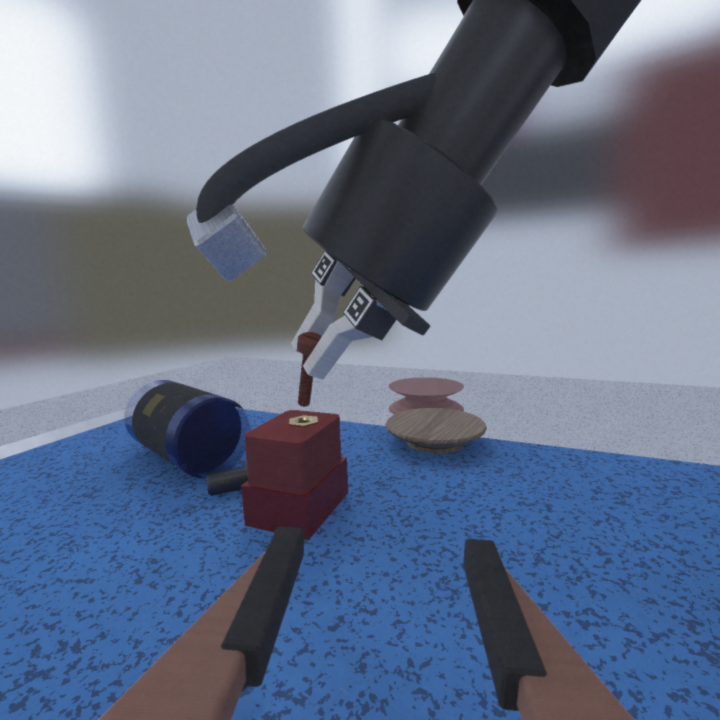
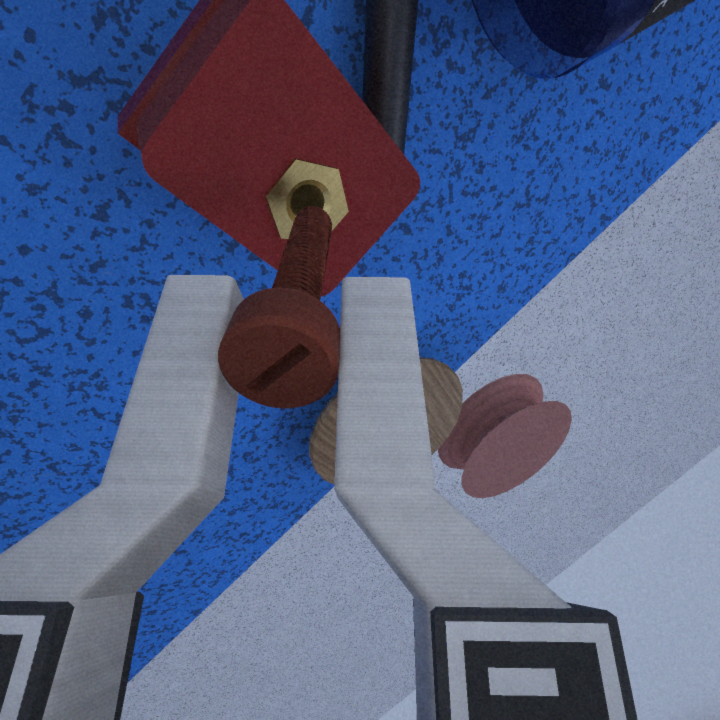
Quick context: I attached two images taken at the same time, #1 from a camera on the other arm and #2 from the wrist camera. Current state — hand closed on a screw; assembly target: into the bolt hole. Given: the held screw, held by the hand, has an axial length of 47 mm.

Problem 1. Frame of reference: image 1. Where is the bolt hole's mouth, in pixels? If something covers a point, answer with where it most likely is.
x=303, y=420
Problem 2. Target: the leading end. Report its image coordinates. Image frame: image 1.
x=303, y=403
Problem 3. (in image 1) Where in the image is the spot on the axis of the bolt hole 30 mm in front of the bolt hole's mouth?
x=300, y=374
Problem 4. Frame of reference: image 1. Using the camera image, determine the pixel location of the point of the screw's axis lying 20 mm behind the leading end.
x=306, y=377
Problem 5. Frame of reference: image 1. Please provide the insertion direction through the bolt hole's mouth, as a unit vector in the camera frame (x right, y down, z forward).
[0.03, 0.98, 0.18]
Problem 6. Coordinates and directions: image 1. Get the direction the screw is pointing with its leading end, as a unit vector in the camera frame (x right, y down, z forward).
[-0.16, 0.84, 0.52]
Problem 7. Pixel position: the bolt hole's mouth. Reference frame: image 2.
x=309, y=204
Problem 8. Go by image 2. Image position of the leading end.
x=313, y=223
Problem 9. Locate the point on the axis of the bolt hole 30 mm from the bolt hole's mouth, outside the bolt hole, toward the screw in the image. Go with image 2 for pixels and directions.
x=361, y=254
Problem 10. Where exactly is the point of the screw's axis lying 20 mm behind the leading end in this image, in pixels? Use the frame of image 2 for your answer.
x=302, y=268
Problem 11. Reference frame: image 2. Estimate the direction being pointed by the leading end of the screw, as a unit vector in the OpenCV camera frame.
[0.01, -0.62, 0.78]
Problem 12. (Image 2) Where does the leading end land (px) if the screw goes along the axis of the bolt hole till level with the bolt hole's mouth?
x=296, y=206
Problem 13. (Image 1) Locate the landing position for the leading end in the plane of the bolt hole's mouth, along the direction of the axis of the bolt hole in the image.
x=304, y=421
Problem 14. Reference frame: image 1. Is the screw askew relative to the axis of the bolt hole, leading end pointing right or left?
left
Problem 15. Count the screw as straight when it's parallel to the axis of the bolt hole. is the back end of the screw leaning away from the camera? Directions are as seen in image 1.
no
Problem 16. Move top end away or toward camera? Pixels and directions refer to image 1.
away
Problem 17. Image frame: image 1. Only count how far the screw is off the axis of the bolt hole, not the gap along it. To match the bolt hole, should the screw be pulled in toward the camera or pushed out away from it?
Pushed out
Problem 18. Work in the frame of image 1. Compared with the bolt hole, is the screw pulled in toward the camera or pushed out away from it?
Pulled in
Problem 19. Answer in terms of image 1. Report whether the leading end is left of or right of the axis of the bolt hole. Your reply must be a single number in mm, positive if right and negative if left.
0.8
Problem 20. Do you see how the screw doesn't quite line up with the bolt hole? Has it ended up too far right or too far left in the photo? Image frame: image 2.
It's ended up too far left.
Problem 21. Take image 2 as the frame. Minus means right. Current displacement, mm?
3.1 mm
